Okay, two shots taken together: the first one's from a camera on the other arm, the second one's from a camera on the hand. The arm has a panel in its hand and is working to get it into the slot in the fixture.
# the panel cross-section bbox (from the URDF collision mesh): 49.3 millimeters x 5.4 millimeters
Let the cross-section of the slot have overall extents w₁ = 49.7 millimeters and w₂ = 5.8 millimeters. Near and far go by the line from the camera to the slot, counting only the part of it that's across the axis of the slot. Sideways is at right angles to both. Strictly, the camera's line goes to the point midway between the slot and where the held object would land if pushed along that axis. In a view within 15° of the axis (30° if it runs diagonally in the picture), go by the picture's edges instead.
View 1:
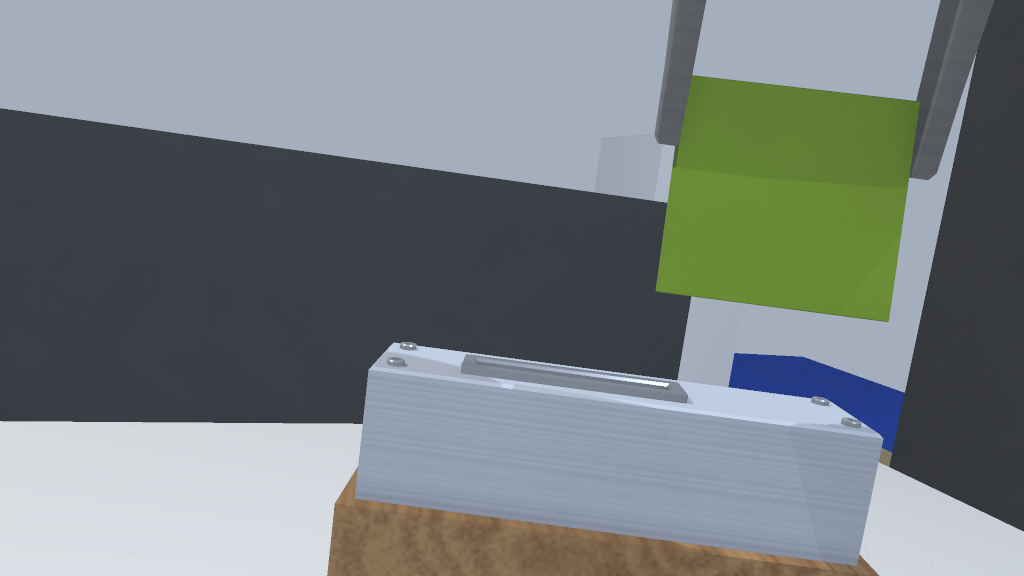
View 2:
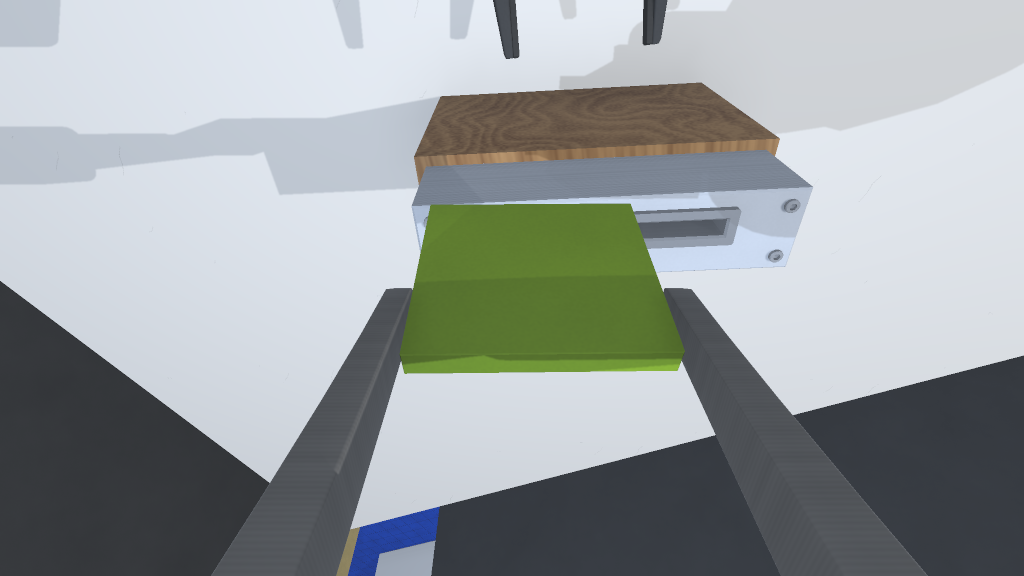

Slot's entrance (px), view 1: (573, 374)
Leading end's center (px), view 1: (769, 306)
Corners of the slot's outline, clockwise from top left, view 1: (478, 358), (667, 383), (671, 390), (476, 363)
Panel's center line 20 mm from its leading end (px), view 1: (781, 216)
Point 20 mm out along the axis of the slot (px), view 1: (584, 297)
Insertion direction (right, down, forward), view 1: [-0.13, 0.98, 0.13]
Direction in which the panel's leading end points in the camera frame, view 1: [-0.13, 0.99, 0.02]
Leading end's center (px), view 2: (530, 212)
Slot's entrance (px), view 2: (647, 231)
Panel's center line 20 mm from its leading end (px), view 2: (534, 263)
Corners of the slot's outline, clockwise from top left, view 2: (570, 227), (728, 220), (724, 236), (570, 243)
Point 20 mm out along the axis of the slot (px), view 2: (664, 266)
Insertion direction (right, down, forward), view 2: [-0.01, -0.59, 0.81]
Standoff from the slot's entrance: 26.3 mm
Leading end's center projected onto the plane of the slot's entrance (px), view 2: (526, 171)
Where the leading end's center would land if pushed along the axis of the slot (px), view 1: (748, 421)
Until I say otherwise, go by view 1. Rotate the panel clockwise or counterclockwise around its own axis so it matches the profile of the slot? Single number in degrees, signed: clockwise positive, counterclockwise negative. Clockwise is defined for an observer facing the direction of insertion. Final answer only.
-3
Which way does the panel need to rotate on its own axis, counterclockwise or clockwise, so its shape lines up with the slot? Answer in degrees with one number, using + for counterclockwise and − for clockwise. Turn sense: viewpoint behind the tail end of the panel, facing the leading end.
3
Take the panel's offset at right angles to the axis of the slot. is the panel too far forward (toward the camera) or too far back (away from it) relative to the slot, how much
too far forward, 13.2 mm
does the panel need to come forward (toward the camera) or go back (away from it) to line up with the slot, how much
back, 13.2 mm
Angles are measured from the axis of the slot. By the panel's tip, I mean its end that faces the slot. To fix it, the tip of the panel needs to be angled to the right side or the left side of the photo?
It needs to be angled to the left side.
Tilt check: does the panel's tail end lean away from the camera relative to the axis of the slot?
Yes
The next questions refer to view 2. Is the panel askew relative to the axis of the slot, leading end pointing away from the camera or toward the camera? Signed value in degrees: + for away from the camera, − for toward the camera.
-6
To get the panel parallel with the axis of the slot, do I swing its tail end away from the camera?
No
